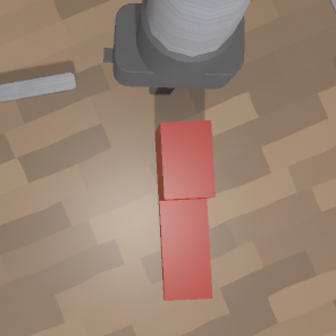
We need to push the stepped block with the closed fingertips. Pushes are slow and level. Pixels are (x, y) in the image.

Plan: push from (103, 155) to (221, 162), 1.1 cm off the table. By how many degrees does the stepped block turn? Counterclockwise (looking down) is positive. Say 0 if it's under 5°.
-51
